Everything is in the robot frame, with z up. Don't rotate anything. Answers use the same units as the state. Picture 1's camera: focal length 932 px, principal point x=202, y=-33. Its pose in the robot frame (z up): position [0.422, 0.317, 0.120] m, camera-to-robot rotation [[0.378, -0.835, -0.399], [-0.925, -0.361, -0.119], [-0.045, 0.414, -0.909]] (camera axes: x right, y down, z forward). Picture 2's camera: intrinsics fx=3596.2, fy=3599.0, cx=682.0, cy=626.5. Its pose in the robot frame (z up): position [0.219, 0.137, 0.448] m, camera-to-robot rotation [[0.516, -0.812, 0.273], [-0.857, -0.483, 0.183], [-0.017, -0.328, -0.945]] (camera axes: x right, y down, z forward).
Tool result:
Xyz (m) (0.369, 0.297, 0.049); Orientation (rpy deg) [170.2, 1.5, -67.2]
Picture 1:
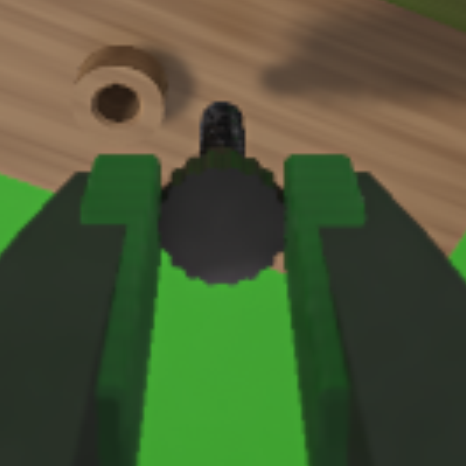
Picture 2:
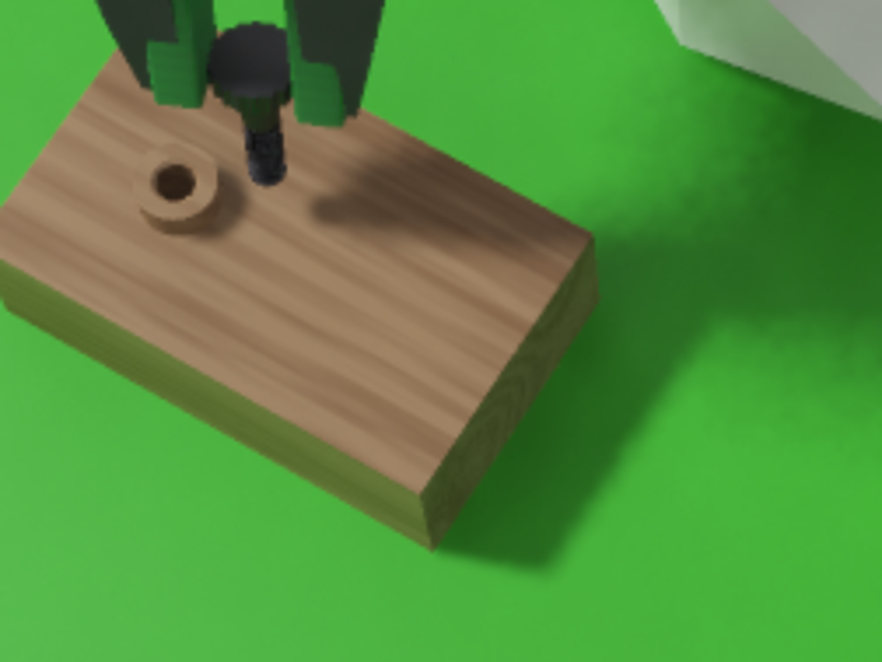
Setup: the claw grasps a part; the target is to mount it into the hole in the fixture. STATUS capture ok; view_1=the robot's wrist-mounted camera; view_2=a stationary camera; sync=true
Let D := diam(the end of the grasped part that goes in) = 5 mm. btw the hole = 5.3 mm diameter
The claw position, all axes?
(0.369, 0.297, 0.049)
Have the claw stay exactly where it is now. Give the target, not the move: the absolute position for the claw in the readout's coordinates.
(0.369, 0.297, 0.049)
